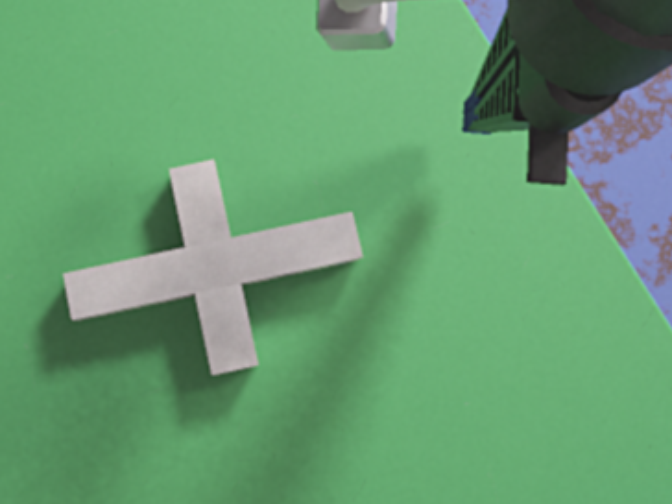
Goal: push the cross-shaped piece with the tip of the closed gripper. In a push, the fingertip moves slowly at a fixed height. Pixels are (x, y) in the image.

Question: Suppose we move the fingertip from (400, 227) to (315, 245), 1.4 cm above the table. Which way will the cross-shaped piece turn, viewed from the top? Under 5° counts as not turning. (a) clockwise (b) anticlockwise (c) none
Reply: c

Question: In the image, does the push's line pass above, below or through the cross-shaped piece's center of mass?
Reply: Through it

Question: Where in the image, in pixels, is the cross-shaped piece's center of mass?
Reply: (213, 266)

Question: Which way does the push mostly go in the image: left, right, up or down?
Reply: left
